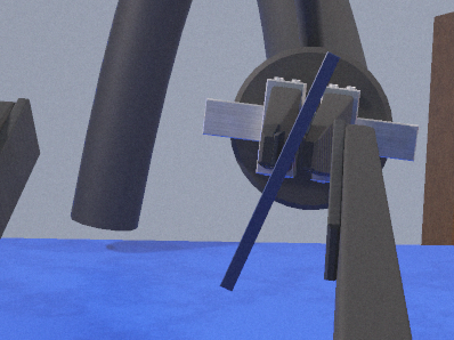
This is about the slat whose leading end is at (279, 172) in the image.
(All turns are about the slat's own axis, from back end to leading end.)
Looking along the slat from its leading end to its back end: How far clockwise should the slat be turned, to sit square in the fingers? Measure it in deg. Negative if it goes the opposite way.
-18
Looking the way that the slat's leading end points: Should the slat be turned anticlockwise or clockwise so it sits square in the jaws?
Clockwise
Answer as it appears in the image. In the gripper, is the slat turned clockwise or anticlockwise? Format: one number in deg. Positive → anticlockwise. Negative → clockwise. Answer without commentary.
-18
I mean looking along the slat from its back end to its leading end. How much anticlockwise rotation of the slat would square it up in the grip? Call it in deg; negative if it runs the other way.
-18
